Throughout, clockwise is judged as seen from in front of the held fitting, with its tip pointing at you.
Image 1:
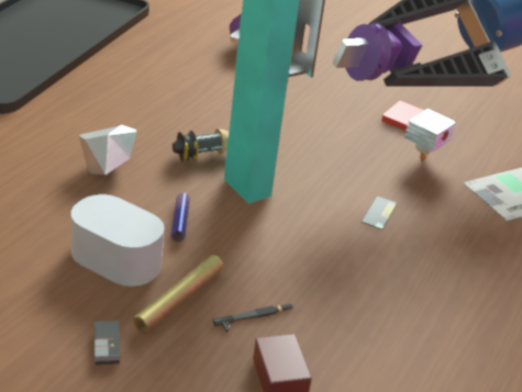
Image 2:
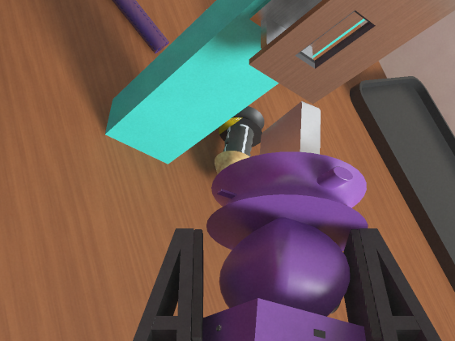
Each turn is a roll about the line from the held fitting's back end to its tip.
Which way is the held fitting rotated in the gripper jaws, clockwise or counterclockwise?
Counterclockwise
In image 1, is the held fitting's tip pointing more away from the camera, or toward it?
Toward
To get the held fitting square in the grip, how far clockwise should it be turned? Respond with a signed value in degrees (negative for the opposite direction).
26.7
